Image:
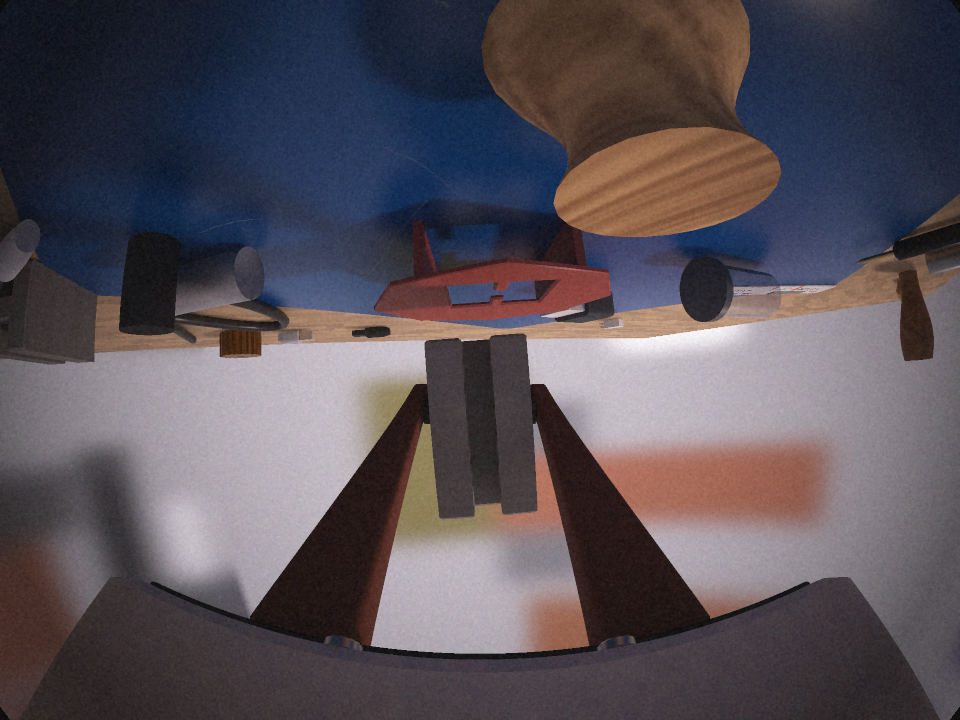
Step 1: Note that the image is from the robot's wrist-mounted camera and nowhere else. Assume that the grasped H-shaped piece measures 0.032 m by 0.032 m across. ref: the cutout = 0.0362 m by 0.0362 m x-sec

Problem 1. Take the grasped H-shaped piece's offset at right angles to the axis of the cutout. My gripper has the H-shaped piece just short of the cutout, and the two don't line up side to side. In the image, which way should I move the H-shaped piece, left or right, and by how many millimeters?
Right, 10 mm
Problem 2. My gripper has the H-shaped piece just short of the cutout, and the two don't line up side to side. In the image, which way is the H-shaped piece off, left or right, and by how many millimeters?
Left, 10 mm
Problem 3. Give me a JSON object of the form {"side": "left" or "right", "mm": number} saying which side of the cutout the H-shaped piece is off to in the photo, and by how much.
{"side": "left", "mm": 10}
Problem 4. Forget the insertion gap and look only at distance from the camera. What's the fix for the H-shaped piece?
Move it away from the camera.
